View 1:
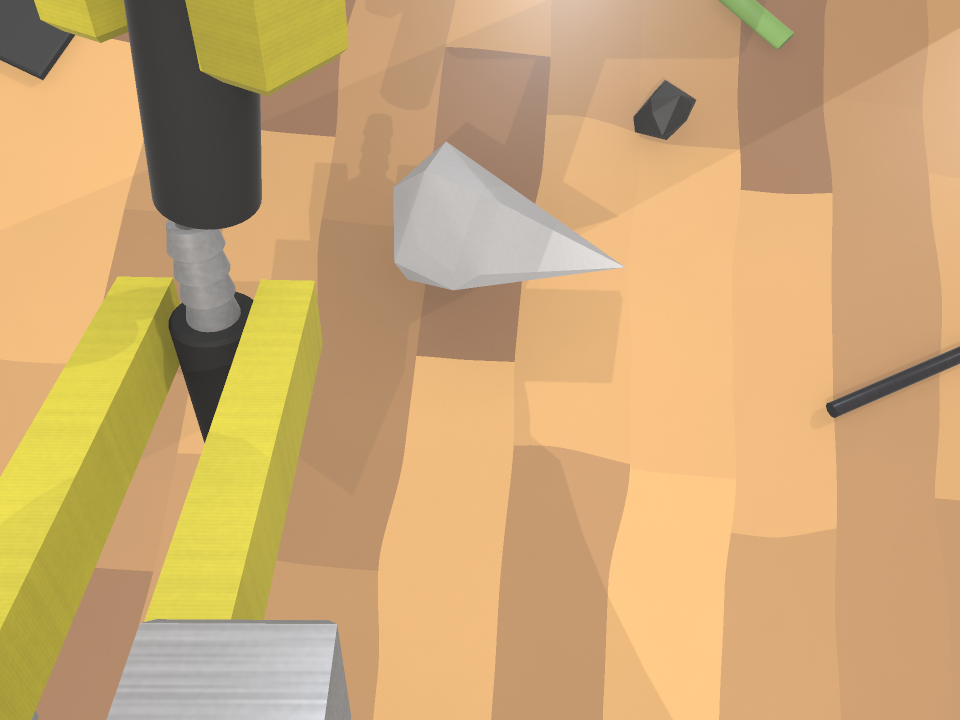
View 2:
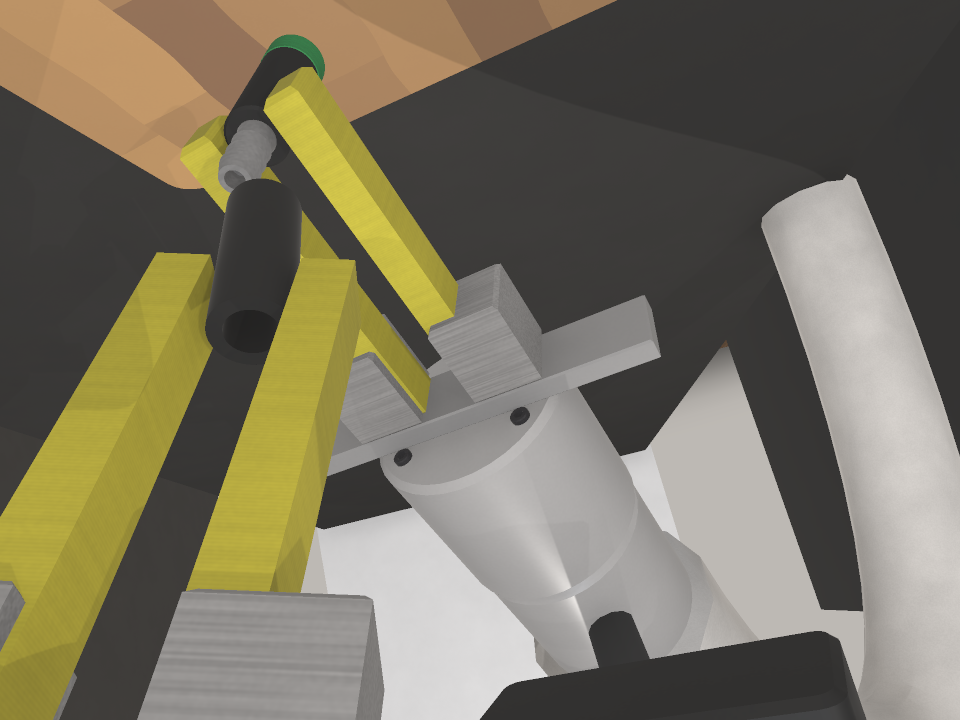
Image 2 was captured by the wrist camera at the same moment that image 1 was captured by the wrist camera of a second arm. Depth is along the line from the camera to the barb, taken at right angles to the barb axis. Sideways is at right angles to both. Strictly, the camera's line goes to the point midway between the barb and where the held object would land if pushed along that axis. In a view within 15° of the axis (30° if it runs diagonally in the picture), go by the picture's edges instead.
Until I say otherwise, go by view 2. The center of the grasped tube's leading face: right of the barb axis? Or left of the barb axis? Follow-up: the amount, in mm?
right, 7 mm

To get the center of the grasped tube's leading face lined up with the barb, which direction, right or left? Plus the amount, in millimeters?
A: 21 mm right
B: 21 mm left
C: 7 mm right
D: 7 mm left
D

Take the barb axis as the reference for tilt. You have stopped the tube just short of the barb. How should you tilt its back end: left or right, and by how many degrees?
Left, 9°

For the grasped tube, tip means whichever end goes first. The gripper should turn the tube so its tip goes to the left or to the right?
So the tip goes to the right.

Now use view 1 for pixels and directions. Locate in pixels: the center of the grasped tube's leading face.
(208, 197)

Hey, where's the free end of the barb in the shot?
(189, 221)

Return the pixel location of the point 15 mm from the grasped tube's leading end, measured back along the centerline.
(199, 90)

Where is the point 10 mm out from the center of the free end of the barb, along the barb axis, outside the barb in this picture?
(173, 156)

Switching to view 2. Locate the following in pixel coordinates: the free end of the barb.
(234, 179)

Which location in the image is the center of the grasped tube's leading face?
(264, 210)

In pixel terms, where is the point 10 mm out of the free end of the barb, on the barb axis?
(220, 208)

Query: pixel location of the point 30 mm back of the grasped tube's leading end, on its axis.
(253, 312)

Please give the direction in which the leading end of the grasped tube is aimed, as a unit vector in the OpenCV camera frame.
[-0.15, -0.67, 0.73]

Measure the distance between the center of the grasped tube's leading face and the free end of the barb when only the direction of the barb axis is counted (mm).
7 mm

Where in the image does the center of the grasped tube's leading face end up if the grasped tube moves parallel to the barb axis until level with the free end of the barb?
(273, 190)

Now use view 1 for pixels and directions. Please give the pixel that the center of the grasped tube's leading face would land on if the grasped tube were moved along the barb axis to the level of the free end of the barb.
(218, 244)
